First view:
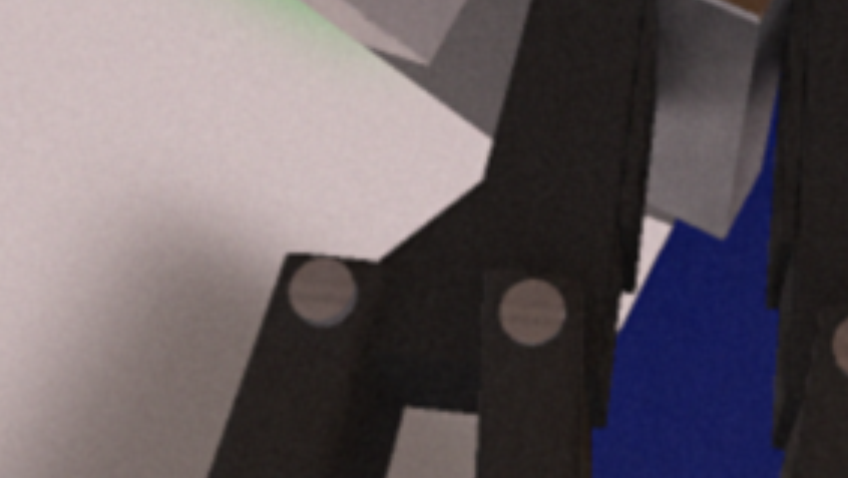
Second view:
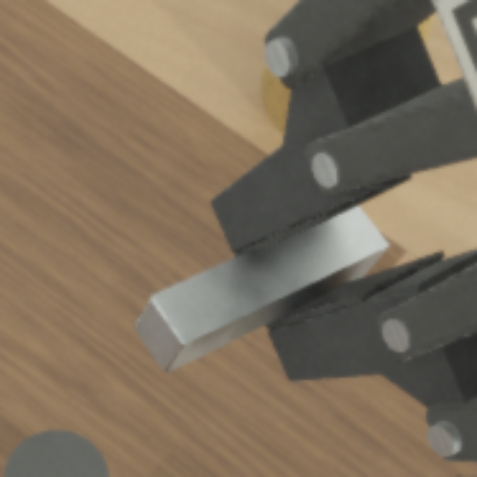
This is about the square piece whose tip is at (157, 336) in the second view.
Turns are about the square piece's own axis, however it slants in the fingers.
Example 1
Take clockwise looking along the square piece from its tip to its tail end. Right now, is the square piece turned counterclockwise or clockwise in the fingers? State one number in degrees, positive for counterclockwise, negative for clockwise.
22
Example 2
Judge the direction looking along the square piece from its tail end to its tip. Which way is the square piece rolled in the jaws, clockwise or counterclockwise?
Clockwise
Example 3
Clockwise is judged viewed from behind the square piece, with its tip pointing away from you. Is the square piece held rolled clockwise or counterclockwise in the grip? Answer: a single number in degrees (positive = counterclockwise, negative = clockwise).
-22
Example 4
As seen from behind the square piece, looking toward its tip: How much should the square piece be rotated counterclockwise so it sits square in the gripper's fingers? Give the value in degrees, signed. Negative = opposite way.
22
